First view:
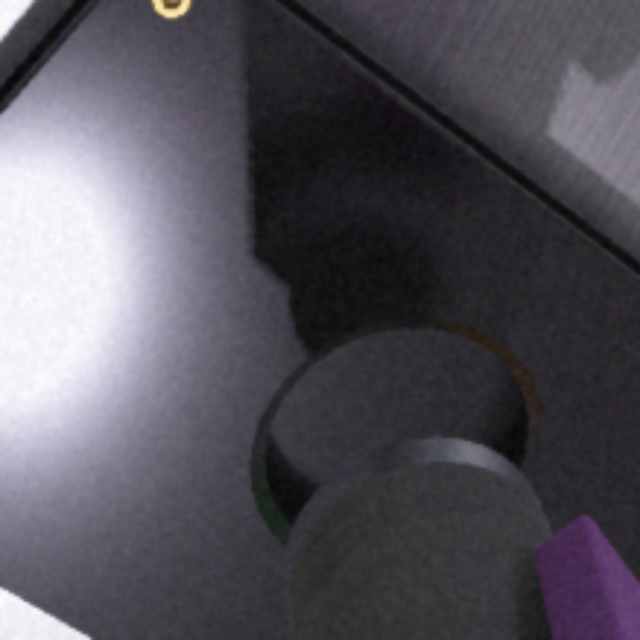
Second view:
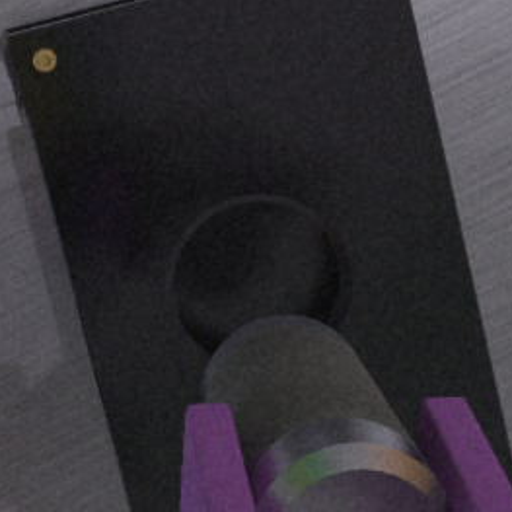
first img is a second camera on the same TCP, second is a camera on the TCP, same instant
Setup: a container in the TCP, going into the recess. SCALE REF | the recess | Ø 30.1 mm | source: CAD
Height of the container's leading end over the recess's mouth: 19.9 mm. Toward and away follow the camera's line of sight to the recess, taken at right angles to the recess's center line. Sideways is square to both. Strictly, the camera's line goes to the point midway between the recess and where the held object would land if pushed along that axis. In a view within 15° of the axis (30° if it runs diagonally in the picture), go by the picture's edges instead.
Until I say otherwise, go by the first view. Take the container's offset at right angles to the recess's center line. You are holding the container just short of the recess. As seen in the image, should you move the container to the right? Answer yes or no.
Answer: Yes

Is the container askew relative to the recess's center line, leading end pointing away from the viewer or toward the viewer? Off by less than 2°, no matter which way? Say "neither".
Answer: neither

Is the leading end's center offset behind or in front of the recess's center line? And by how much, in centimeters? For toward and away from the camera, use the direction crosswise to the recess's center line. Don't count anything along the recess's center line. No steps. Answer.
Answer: In front, 0.70 cm

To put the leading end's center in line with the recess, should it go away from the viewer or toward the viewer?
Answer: Away

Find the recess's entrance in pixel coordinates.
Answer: (400, 452)

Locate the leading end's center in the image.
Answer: (411, 538)

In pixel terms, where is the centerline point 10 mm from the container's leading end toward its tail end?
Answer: (434, 620)

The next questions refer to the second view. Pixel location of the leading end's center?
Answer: (280, 387)

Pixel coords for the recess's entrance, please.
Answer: (258, 287)

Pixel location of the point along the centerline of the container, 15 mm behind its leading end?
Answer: (307, 446)

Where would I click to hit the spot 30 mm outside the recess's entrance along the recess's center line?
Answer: (310, 379)

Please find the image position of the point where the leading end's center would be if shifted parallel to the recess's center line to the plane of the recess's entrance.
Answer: (249, 325)

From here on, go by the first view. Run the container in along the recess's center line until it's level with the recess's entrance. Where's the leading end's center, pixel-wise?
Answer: (377, 404)

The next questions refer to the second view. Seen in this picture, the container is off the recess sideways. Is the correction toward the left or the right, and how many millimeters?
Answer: Toward the right, 4.5 mm

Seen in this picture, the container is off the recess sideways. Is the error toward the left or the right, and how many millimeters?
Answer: Toward the left, 4.5 mm
